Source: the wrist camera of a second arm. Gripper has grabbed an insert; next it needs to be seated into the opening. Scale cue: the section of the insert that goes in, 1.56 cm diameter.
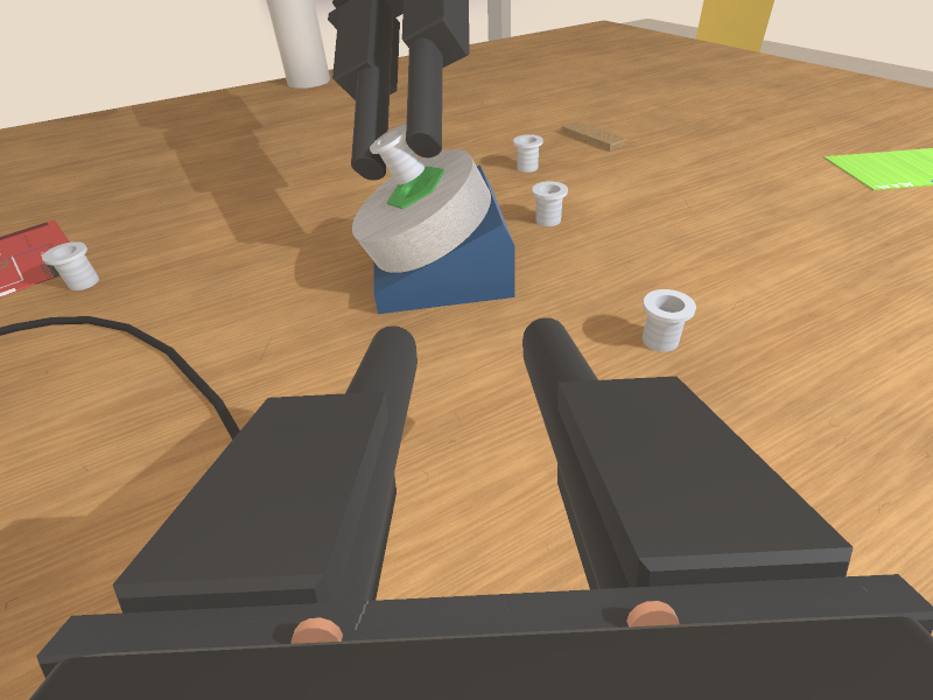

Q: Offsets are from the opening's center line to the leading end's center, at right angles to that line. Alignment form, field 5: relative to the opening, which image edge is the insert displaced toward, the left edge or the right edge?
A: Right edge
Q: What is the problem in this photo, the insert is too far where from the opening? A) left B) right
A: B
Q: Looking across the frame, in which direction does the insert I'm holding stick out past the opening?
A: To the right.
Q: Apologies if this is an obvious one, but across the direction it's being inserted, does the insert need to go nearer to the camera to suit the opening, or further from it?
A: nearer
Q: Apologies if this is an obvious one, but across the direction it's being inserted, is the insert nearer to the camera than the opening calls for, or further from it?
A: further
